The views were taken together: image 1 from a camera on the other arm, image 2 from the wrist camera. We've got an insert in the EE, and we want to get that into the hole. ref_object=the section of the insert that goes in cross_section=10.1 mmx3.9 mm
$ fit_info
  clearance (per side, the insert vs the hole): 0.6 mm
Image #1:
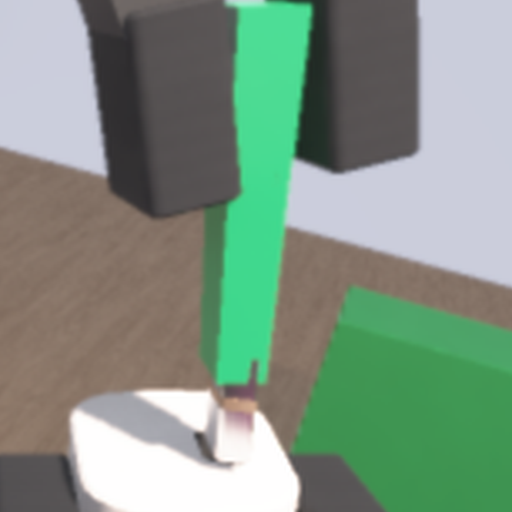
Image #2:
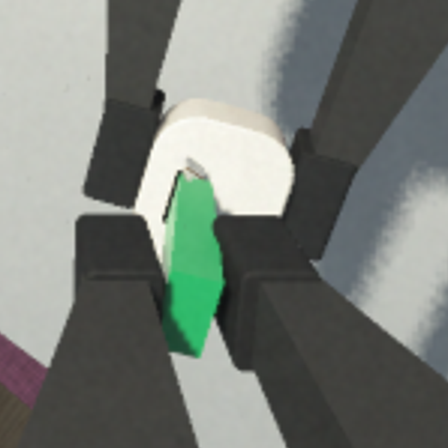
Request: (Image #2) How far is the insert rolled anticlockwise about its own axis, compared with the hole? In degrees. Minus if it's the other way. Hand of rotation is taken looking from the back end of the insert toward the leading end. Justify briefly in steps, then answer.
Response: Across its leading end, its midline runs from (180,179) to (198,183)
Matched to the hole, that would run from (180,179) to (198,184)
So it's rolled about 2° anticlockwise
=> 2
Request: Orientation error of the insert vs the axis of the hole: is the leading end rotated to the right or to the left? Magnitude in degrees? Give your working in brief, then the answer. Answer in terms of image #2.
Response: Leading end at (189,181)
50 mm back along its center line: (185,311)
If it were straight, that would be at (184,294)
The difference has a component of 2.4 px to the right
At about 7.47 px/mm, that's 2.4 / 7.47 = 0.3 mm
Its back end leans asin(0.3 / 50) = 0° that way
=> 0 degrees
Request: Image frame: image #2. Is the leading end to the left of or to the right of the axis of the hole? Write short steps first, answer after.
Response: Leading end at (189,181), hole at (182,199)
Gap along the axis ≈ 1.7 mm
Pushed straight in, it lands at (189,178)
Its miss has a component of 6.1 px to the right
Scale that way ≈ 5.47 px/mm
Offset = 6.1 / 5.47 = 1.1 mm
=> Right
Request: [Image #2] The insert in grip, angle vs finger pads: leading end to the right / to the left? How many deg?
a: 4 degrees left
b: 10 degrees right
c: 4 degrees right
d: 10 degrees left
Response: b
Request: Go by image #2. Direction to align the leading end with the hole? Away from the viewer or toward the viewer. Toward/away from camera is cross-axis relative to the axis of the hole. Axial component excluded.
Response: Away
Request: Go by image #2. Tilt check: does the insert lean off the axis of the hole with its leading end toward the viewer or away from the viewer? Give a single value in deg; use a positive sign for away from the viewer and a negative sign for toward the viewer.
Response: -3
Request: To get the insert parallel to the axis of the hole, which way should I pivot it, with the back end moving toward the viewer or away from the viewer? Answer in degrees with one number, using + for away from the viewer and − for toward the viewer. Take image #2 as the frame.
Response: -3
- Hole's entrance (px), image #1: (218,445)
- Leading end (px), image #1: (225,448)
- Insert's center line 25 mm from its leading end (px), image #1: (240,248)
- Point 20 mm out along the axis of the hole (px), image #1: (234,295)
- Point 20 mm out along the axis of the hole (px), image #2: (179,238)
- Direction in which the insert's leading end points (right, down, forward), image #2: [0.17, -0.36, 0.92]
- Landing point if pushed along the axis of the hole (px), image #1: (223,461)
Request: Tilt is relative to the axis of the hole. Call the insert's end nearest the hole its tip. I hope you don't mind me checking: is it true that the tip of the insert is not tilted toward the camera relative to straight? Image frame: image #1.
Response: No
